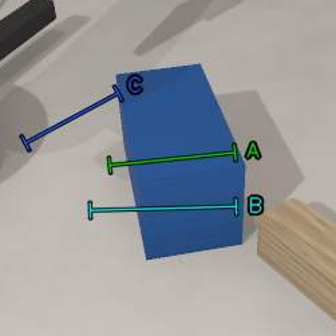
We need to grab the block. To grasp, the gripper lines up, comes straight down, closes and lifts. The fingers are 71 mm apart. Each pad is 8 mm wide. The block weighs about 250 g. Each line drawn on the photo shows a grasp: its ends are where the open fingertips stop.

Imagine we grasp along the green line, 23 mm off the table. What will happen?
It's held firmly, and lifts cleanly.
